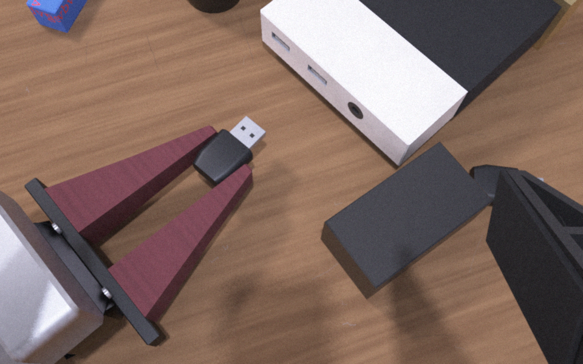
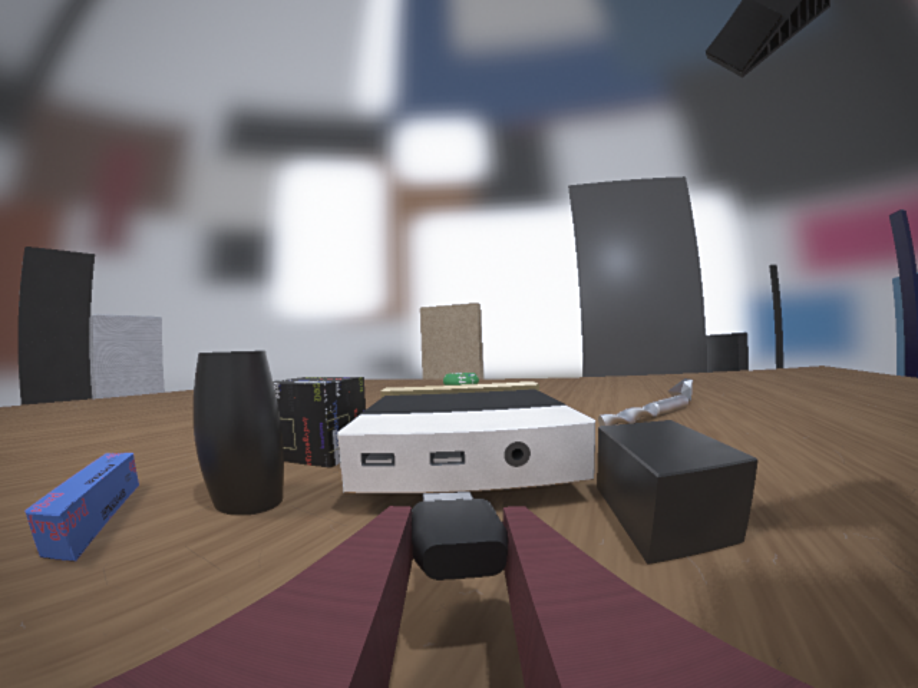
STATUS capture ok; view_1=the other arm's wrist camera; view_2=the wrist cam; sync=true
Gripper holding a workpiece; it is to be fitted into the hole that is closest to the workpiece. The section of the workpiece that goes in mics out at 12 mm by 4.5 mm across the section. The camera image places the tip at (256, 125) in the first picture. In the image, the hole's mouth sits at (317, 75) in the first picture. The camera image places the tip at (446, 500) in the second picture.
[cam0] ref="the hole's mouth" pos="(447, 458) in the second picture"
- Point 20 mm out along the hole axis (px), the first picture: (285, 101)
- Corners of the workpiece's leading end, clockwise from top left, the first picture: (246, 115), (266, 131), (266, 136), (246, 120)
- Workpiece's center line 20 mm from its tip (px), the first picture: (225, 155)
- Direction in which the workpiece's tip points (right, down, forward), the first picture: [0.65, -0.69, 0.32]
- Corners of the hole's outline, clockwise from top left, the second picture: (429, 452), (464, 450), (465, 464), (429, 465)
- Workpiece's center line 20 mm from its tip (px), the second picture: (456, 532)
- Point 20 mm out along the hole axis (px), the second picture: (446, 476)
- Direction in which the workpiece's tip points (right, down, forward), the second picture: [-0.13, 0.06, 0.99]
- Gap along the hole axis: 38.3 mm
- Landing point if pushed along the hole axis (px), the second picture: (447, 459)
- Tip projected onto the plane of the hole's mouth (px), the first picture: (317, 76)
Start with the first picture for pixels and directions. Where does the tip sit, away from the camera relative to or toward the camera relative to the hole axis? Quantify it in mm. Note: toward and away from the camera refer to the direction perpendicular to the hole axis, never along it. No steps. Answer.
0.2 mm away
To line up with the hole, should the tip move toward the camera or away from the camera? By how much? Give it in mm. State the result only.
0.2 mm toward
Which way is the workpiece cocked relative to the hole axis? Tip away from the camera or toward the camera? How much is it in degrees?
5 degrees away
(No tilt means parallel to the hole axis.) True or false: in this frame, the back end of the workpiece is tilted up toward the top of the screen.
False
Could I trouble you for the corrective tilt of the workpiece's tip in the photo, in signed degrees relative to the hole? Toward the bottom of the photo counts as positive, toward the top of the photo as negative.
+5°
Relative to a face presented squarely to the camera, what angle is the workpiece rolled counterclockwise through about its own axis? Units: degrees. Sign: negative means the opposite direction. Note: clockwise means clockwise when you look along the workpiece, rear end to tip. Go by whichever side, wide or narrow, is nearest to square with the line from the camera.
18
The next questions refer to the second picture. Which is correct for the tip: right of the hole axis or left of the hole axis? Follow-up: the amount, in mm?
0.1 mm right
